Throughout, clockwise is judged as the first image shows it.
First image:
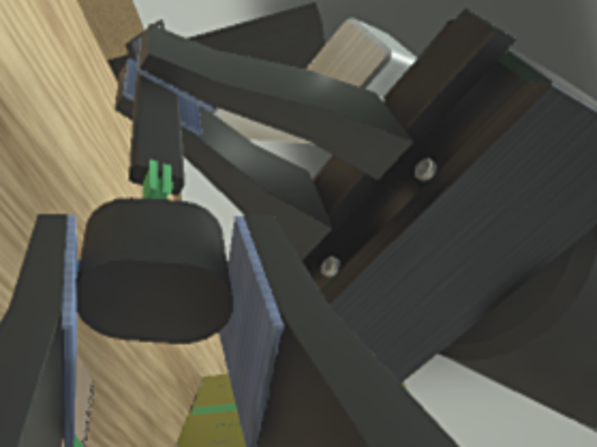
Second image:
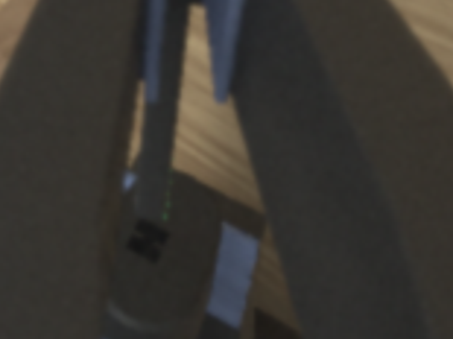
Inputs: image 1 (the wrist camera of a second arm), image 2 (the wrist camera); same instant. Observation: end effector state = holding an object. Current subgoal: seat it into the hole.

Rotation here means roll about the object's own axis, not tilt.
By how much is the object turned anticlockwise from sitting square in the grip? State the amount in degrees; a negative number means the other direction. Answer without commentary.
11
